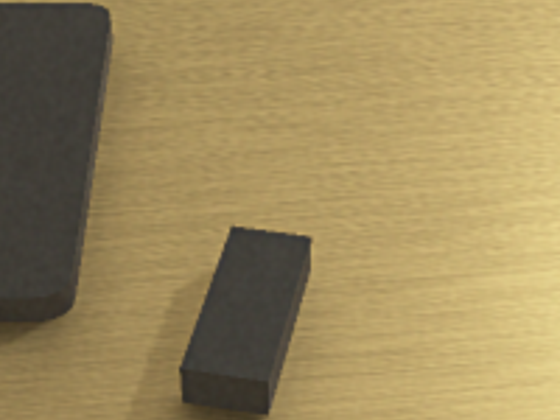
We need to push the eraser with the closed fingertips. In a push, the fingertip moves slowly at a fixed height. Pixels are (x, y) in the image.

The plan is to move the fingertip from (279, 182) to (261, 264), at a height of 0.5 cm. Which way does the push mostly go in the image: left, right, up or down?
down

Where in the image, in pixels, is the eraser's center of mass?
(249, 316)

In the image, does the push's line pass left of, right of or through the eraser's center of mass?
Through it

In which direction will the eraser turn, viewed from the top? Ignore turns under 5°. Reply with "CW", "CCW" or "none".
none
